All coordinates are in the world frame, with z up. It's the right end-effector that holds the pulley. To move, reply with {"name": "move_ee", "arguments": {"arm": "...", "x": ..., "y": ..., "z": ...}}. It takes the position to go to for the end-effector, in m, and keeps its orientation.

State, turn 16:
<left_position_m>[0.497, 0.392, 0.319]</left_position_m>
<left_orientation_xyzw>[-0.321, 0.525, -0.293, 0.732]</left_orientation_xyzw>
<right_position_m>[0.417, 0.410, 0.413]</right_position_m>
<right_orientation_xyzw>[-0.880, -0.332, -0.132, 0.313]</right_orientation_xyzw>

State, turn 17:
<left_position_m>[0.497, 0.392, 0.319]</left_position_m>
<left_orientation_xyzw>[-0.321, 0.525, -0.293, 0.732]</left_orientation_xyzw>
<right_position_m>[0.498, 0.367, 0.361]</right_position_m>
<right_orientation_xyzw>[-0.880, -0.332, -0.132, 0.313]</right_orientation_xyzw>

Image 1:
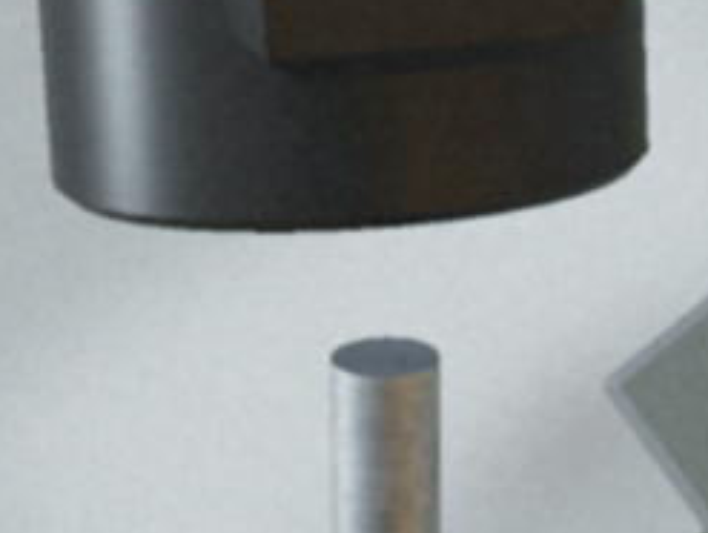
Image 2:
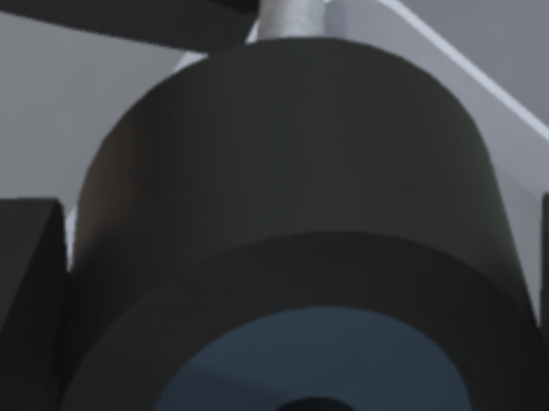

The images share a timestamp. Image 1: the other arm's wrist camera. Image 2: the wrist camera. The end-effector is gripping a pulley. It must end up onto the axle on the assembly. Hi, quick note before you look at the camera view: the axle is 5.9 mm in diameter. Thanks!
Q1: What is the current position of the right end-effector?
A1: [0.498, 0.367, 0.361]

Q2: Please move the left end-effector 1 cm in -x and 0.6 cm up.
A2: {"name": "move_ee", "arguments": {"arm": "left", "x": 0.487, "y": 0.392, "z": 0.325}}
